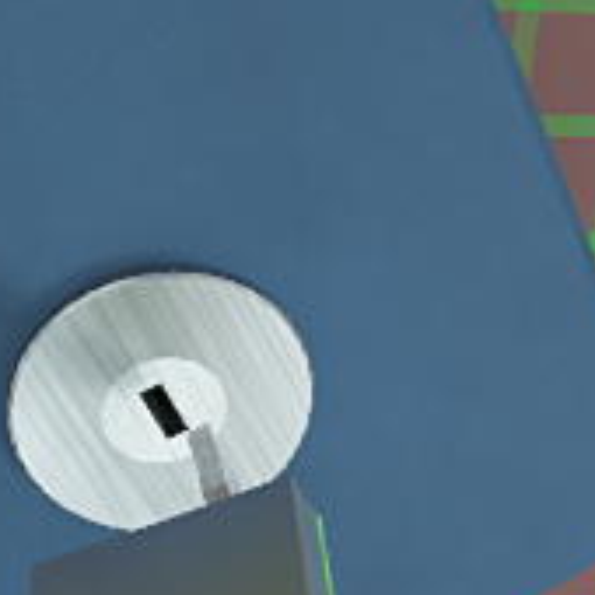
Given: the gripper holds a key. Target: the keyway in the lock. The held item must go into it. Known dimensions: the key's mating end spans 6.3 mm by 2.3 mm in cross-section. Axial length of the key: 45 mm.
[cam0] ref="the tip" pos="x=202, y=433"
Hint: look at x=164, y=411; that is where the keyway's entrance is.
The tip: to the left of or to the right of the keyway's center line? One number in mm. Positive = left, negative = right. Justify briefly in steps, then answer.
Tip at x=202, y=433, keyway at x=164, y=411
Gap along the axis ≈ 6.5 mm
Pushed straight in, it lands at x=190, y=398
Its miss has a component of 29.0 px right
Scale that way ≈ 10.2 px/mm
Offset = 29.0 / 10.2 = 2.8 mm
So: -2.8
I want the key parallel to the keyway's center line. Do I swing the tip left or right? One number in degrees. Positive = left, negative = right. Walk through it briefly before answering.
Tip at x=202, y=433
10 mm back along its center line: x=223, y=496
If it were straight, that would be at x=222, y=493
The difference has a component of 0.7 px right
At about 11.48 px/mm, that's 0.7 / 11.48 = 0.1 mm
Its back end leans asin(0.1 / 10) = 1° that way, so its tip points left
So: -1
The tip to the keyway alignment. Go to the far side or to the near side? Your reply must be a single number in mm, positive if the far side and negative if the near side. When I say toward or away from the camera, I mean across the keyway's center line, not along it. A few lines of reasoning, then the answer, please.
Tip at x=202, y=433, keyway at x=164, y=411
Gap along the axis ≈ 6.5 mm
Pushed straight in, it lands at x=190, y=398
Its miss has a component of 4.4 px to the near side
Scale that way ≈ 8.4 px/mm
Offset = 4.4 / 8.4 = 0.5 mm
So: 0.5
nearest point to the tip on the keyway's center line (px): x=174, y=446
